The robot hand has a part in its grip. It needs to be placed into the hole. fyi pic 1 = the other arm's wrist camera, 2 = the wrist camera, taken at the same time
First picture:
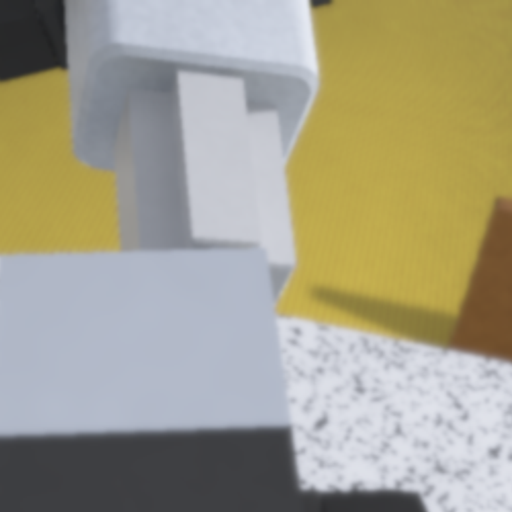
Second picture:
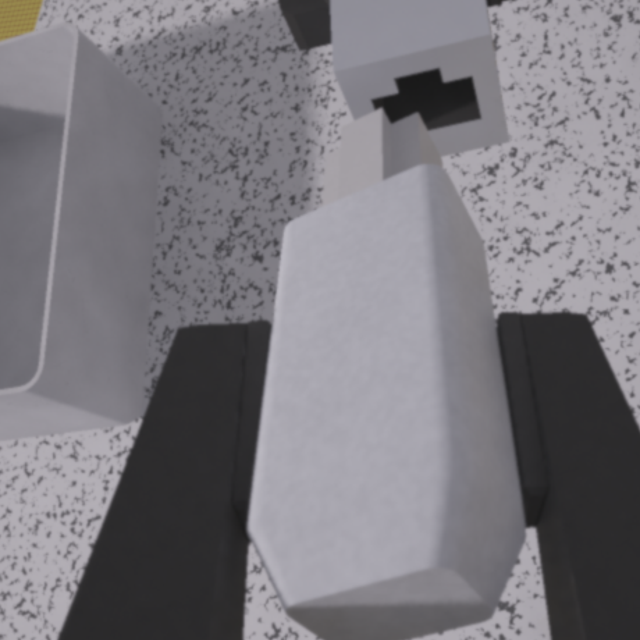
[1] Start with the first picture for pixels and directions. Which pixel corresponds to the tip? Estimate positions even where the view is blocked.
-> (209, 288)
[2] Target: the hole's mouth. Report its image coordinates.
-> (137, 348)
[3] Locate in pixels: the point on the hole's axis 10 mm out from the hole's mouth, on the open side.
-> (133, 258)
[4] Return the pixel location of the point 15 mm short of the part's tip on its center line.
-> (193, 124)
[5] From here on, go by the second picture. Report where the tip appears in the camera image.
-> (384, 155)
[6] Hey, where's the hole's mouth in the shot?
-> (427, 109)
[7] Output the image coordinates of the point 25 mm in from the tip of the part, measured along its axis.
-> (386, 305)
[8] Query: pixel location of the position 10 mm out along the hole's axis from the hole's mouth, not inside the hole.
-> (434, 176)
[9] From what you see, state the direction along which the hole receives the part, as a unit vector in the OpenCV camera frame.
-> [-0.08, -0.90, 0.42]
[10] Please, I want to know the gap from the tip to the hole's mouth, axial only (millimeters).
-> 5.8 mm
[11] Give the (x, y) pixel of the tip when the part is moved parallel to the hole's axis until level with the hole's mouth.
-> (381, 117)
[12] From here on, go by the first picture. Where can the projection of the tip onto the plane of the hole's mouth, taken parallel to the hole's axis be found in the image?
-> (214, 342)
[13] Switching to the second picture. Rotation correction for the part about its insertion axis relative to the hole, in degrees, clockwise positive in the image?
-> +11
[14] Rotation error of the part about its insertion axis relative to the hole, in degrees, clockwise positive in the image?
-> -11
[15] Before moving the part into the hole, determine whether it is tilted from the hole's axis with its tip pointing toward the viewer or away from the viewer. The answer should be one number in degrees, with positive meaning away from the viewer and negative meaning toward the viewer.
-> 16
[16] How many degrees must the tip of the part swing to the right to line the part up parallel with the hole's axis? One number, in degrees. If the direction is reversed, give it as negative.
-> -1
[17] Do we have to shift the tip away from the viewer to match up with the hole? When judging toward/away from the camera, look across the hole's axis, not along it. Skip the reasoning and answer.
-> no
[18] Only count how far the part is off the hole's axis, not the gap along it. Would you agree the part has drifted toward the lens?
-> No
